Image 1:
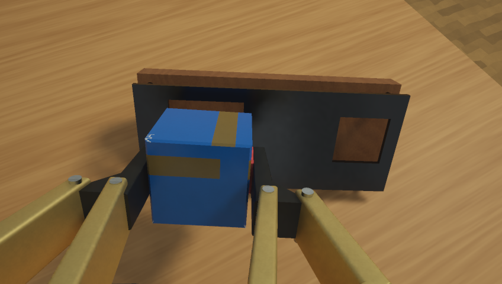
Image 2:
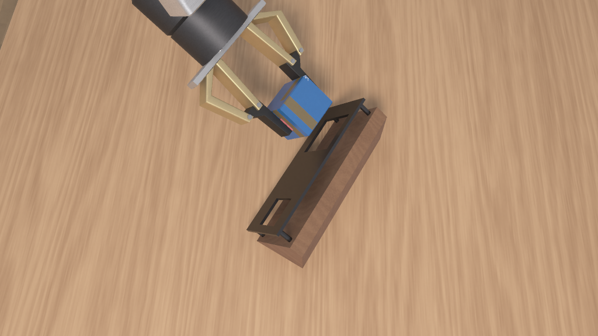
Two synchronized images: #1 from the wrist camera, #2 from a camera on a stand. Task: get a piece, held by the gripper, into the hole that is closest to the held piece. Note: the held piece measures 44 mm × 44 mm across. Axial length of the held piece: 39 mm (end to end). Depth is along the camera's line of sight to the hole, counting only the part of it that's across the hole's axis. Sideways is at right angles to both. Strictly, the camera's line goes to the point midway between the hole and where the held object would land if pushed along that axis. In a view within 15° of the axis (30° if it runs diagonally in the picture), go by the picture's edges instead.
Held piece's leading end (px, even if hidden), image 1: (209, 147)
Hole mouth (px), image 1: (206, 135)
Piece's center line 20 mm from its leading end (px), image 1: (204, 165)
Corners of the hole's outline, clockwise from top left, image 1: (167, 99), (244, 102), (241, 168), (172, 166)
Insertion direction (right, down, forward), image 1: [-0.02, -0.43, 0.90]
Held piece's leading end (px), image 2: (310, 121)
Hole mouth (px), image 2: (325, 133)
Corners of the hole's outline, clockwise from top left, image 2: (325, 119), (349, 113), (326, 149), (303, 152)
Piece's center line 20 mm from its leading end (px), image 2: (296, 108)
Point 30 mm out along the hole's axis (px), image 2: (305, 114)
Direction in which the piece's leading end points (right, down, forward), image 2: [0.70, 0.63, 0.35]
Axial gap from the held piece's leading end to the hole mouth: 22.7 mm
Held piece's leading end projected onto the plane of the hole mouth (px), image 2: (325, 136)
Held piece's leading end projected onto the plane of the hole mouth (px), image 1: (212, 131)

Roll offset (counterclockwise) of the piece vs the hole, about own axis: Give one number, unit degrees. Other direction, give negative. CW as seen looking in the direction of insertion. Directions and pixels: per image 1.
-1.0

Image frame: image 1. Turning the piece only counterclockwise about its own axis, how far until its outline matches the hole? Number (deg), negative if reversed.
1.0

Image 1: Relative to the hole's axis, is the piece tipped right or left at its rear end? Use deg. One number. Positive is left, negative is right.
1.0

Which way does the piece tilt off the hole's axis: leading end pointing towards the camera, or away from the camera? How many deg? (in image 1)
0.7 degrees towards

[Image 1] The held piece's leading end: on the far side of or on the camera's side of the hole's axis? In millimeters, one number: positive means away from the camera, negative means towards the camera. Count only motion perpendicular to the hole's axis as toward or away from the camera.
-4.1

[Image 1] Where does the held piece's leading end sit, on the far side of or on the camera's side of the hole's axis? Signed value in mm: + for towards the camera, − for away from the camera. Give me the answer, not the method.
4.1

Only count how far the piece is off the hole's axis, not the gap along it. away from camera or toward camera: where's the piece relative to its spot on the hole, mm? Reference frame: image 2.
toward camera, 4.7 mm

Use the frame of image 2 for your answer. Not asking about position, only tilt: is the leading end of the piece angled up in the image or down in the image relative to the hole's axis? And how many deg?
0.8 degrees down

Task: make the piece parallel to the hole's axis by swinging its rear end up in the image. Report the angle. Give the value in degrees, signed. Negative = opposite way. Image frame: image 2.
-0.8
